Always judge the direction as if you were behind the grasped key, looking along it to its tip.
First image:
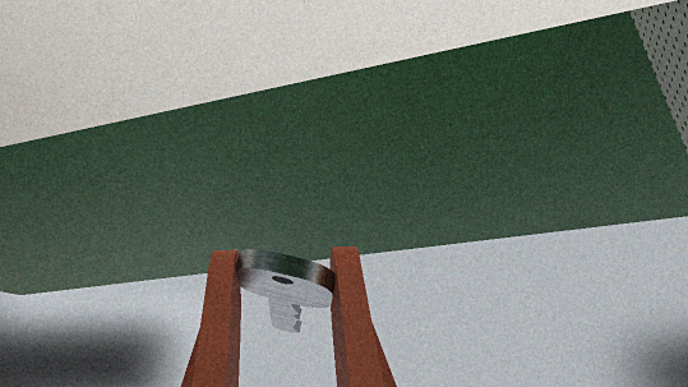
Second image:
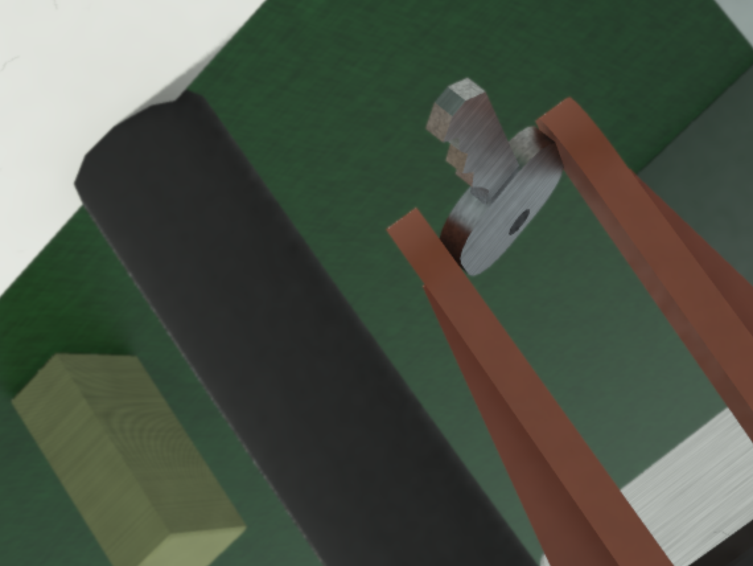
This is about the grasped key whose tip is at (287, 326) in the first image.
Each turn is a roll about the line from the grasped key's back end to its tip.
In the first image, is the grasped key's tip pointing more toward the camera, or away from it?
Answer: away
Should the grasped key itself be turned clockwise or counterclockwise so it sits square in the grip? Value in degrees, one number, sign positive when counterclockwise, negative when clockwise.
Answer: +15
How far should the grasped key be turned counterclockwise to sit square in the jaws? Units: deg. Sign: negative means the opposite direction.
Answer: +15
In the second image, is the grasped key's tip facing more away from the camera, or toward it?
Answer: toward
